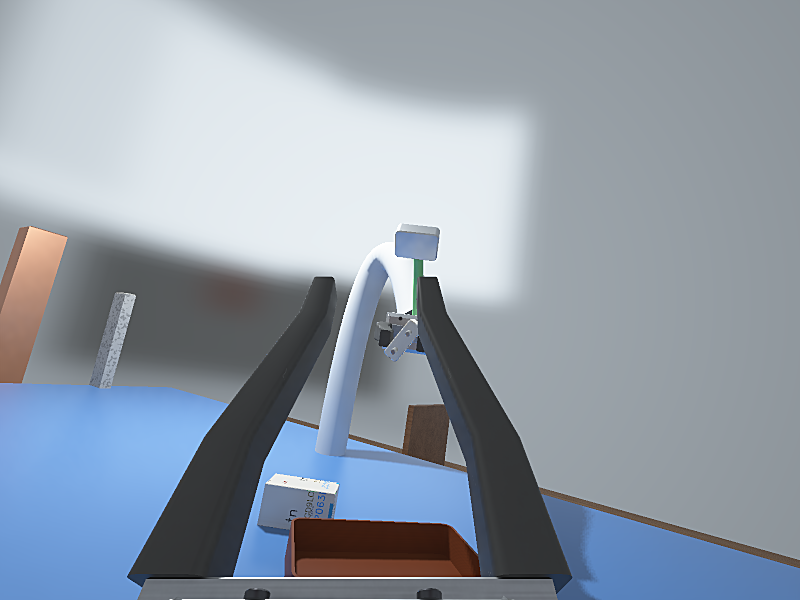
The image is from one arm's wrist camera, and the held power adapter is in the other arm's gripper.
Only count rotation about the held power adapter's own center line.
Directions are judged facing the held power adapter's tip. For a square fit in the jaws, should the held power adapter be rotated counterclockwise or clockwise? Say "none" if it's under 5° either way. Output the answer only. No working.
counterclockwise
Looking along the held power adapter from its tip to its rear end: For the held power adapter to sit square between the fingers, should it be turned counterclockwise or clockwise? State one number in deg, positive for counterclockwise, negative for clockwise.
+32
